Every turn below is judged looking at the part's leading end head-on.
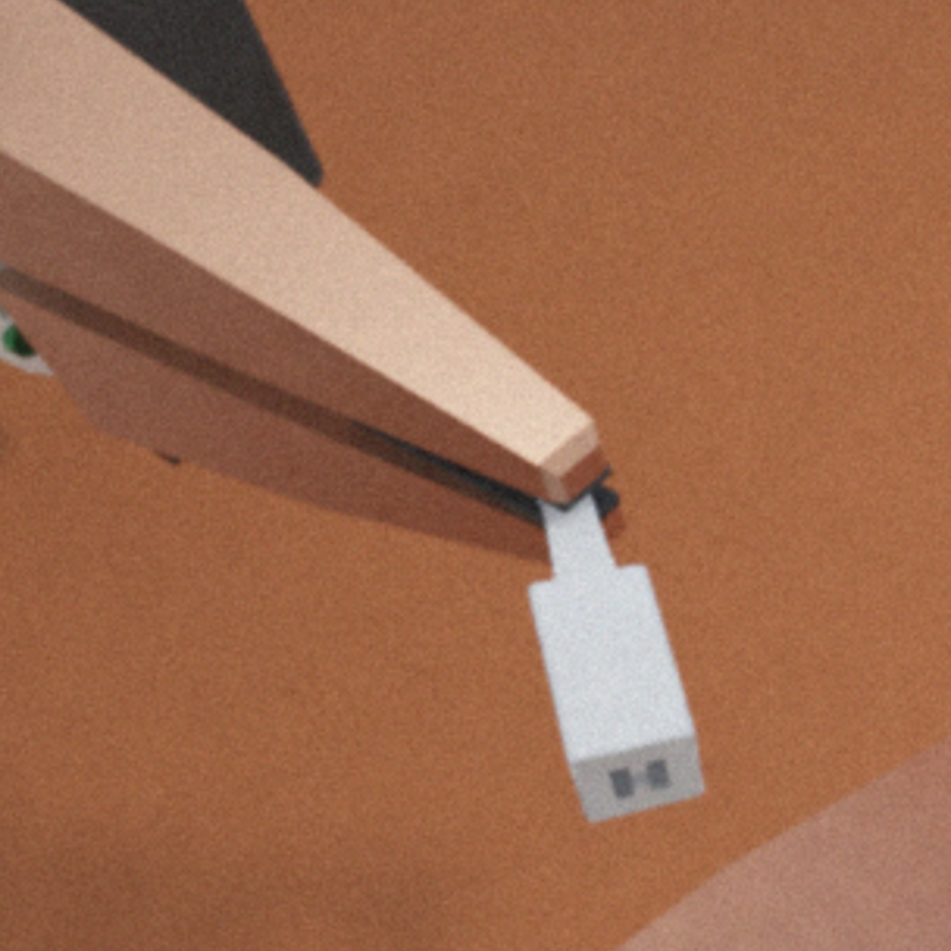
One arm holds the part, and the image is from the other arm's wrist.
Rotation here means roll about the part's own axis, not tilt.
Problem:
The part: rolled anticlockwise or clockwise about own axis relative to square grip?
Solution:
clockwise
